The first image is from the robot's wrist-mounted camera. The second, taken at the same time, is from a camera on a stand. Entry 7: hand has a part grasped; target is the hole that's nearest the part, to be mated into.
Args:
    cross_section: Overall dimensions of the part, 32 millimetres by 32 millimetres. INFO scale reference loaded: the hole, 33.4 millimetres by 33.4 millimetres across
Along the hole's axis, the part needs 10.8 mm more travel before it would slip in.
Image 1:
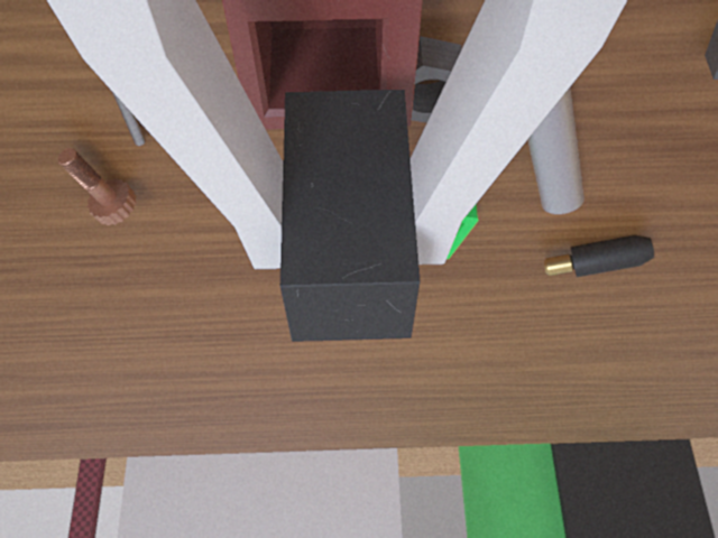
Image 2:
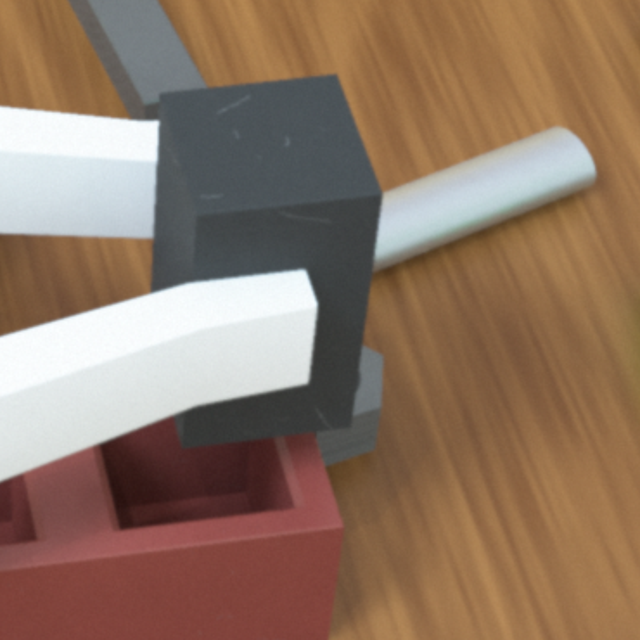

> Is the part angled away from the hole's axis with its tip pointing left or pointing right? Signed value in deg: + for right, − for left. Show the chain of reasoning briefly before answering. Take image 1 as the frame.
Tip at (345, 129)
50 mm back along its center line: (350, 283)
If it were straight, that would be at (350, 283)
The difference has a component of 0.0 px left
At about 3.96 px/mm, that's 0.0 / 3.96 = 0.0 mm
Its rear end leans asin(0.0 / 50) = 0° that way
So: 0
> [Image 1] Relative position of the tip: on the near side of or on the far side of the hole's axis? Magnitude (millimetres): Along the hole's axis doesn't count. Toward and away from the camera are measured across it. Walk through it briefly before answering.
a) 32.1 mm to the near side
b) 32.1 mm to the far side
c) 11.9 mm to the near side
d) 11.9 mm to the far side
Image 1: tip at (345, 129), hole at (321, 71)
Image 2: tip at (247, 377), hole at (190, 447)
Let g be the gap along the axis, d the offset away from image 1's camera, and s the offset to the right in image 1
s ≈ 6.5 mm
In image 1 it looks 15.9 mm out along the axis: 0.71 g + 0.7 d - 0.02 s = 15.9
In image 2 it looks 10.0 mm across the axis (right is positive): 0.97 d - 0.23 s = 10.0
Solving: g = 10.9 mm, d = 11.9 mm
So: d
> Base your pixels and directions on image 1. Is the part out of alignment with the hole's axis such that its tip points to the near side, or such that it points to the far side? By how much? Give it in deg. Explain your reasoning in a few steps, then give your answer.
Tip at (345, 129)
50 mm back along its center line: (350, 283)
If it were straight, that would be at (350, 283)
The difference has a component of 0.0 px to the far side
At about 1.85 px/mm, that's 0.0 / 1.85 = 0.0 mm
Its rear end leans asin(0.0 / 50) = 0° that way
So: 0°
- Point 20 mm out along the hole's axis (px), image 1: (322, 127)
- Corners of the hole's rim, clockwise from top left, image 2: (88, 394), (256, 374), (296, 502), (119, 524)
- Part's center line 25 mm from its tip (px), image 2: (256, 282)
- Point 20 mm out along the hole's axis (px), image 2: (194, 375)
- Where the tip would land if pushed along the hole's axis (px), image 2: (244, 416)
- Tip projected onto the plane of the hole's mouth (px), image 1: (345, 100)
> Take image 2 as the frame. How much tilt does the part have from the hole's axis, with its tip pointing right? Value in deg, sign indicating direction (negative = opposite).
0
